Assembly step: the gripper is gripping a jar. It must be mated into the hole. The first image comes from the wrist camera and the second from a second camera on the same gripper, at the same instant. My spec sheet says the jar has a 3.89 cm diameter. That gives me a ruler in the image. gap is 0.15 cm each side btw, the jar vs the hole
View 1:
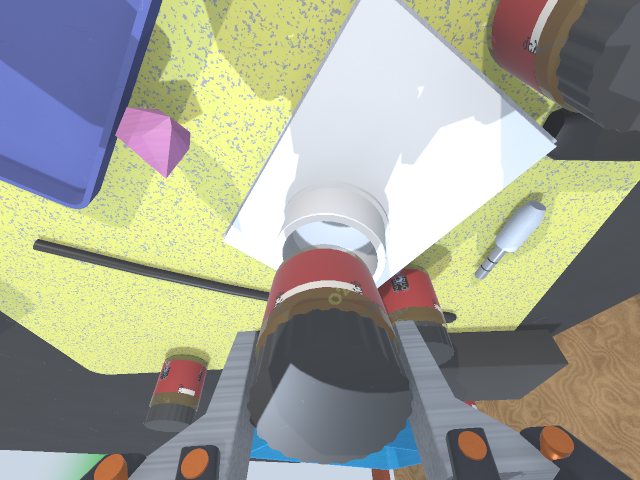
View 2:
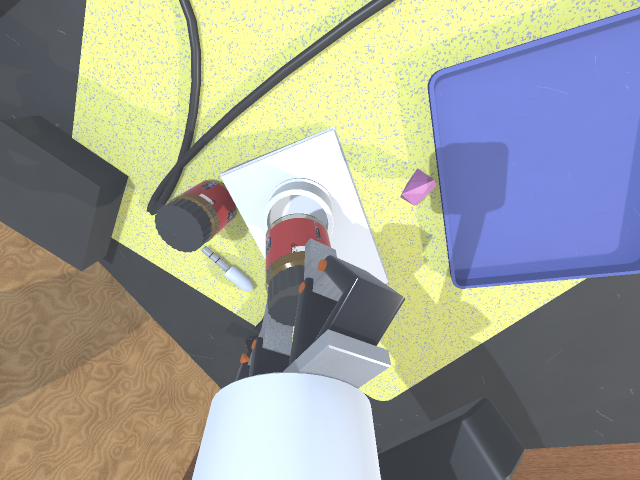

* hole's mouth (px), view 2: [297, 224]
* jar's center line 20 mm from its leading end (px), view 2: [299, 258]
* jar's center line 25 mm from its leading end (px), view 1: [325, 329]
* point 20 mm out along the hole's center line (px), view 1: [323, 295]
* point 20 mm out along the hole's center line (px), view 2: [294, 236]

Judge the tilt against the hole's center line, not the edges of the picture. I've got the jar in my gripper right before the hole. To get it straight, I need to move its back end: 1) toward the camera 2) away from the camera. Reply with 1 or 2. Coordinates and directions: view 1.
2
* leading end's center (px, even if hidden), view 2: [296, 235]
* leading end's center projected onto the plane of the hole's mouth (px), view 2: [299, 225]
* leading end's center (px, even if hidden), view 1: [322, 288]
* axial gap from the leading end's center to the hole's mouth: 18 mm
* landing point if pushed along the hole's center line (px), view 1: [328, 258]

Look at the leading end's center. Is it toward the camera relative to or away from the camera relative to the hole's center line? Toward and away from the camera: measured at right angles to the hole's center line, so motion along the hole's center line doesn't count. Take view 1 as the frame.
toward

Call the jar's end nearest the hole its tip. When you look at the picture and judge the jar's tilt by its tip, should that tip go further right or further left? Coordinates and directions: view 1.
The tip should go further right.

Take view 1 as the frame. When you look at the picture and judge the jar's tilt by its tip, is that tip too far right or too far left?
The tip is too far left.
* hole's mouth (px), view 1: [329, 260]

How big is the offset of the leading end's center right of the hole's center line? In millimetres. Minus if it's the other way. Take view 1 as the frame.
-1
